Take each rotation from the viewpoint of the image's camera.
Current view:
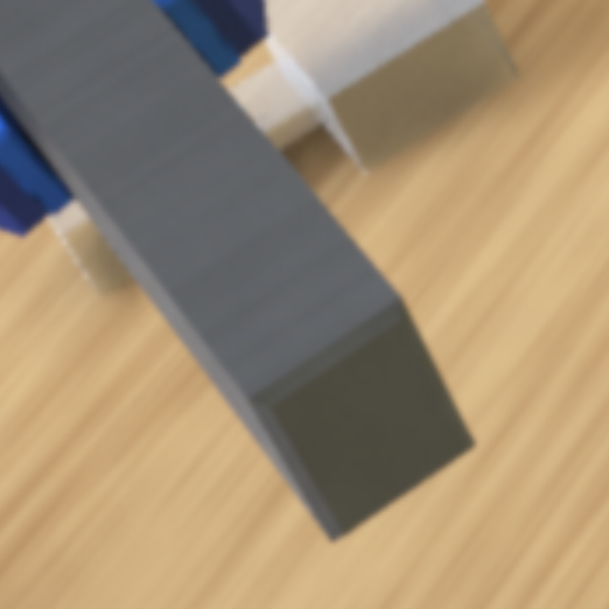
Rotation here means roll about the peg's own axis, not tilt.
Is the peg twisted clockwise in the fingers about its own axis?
yes
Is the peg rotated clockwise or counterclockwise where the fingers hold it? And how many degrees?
clockwise, 9°
